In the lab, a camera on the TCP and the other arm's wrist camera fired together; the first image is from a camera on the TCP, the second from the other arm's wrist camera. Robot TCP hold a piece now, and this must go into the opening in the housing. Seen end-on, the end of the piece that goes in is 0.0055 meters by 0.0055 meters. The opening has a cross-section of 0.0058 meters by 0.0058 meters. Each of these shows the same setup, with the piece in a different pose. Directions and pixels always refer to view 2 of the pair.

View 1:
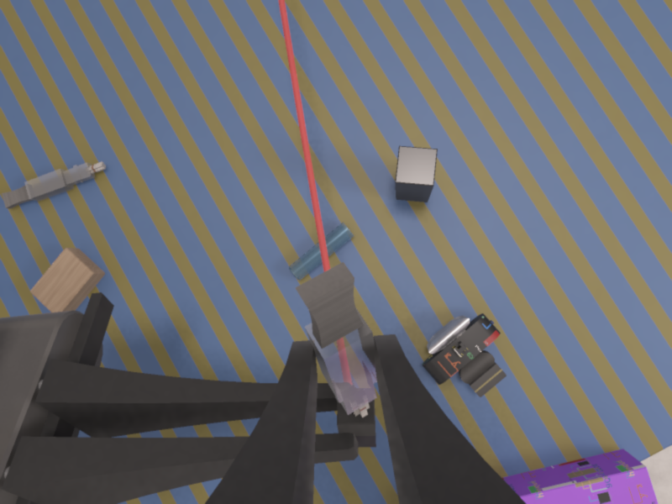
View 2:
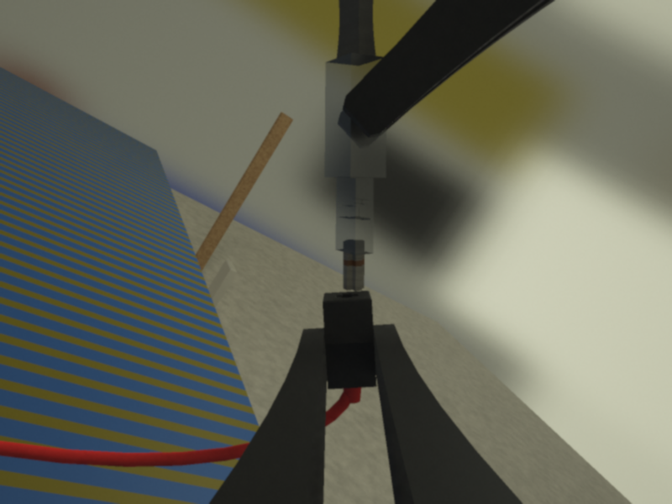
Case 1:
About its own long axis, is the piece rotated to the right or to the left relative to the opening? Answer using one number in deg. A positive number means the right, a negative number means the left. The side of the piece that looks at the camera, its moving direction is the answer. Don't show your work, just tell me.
29

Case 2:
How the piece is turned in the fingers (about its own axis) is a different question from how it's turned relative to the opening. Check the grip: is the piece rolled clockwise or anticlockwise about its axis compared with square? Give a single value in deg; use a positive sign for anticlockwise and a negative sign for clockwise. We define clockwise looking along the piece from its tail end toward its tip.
26

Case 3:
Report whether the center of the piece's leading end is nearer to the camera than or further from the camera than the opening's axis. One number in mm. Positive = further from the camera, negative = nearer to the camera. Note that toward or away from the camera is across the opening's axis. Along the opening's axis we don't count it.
1.8

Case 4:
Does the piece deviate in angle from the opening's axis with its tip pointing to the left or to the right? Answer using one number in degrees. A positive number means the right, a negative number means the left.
-4

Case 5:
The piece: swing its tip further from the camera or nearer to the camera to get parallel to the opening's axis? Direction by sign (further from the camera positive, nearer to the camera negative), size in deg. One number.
-3
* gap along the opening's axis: 1.5 mm

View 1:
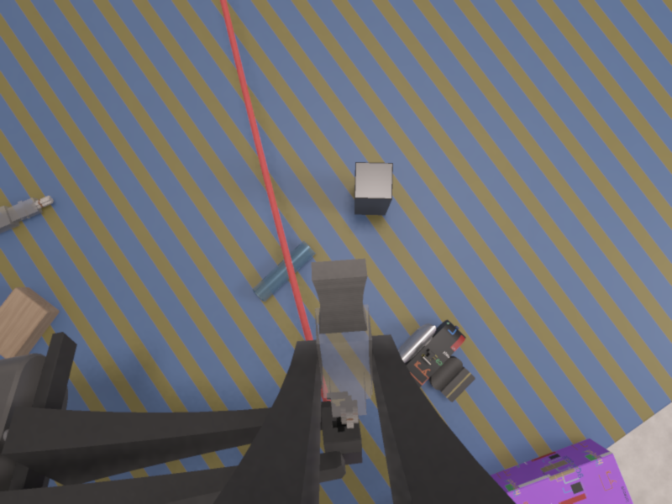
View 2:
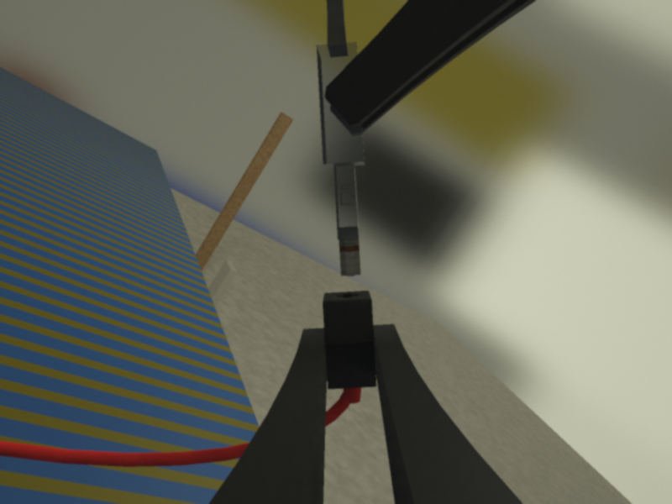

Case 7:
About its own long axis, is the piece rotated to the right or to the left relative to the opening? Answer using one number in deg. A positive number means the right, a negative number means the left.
-3

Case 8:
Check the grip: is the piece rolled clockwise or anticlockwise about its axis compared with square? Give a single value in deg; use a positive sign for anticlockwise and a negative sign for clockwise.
0

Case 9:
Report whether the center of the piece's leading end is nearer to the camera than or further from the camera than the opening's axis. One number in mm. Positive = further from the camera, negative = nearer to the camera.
3.3

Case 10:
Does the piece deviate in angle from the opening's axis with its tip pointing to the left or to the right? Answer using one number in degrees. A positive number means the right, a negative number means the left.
0

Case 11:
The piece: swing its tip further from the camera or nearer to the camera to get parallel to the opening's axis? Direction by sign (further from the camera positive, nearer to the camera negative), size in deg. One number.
0
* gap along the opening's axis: 5.2 mm

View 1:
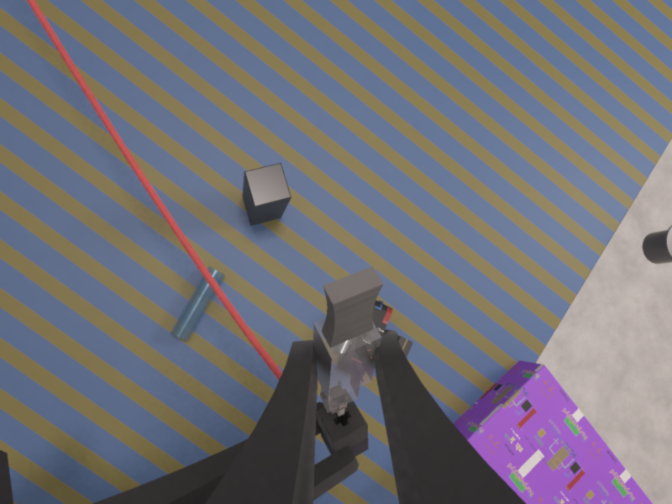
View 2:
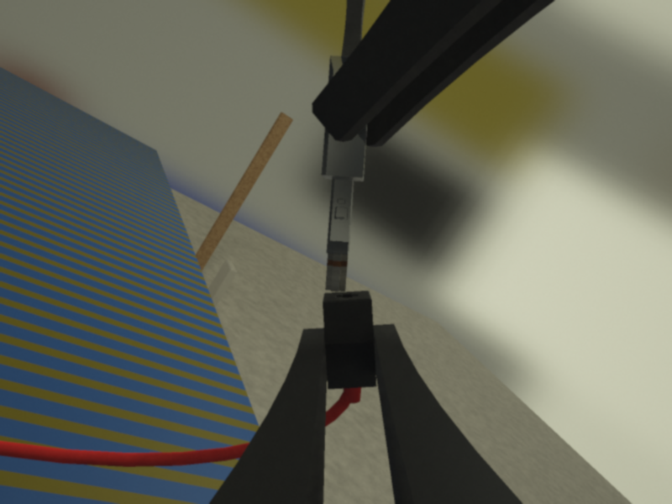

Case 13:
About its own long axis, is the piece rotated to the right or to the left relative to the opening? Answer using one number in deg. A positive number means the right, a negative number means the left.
-3

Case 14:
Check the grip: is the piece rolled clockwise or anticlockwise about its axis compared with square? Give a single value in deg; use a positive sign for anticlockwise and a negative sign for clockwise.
22

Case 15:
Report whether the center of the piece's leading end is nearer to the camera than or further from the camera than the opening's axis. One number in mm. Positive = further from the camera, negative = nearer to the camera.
0.2

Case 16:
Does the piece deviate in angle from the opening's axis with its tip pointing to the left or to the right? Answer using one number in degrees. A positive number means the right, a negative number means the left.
-7

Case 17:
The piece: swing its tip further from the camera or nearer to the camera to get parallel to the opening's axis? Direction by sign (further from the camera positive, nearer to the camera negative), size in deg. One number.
2
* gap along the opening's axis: 1.6 mm
